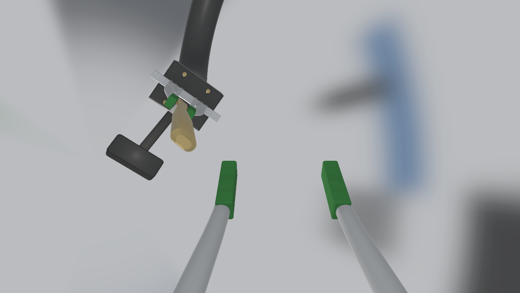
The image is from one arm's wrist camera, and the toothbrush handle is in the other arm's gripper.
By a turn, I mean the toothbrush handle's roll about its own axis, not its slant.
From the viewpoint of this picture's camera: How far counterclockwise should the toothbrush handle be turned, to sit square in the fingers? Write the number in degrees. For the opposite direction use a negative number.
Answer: +8
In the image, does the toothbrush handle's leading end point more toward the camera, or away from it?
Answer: Toward
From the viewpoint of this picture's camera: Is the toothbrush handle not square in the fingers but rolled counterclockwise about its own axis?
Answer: No
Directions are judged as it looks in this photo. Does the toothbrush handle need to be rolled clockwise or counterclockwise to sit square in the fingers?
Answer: Counterclockwise
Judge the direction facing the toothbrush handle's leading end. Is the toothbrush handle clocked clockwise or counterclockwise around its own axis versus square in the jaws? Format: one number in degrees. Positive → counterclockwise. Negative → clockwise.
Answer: -8
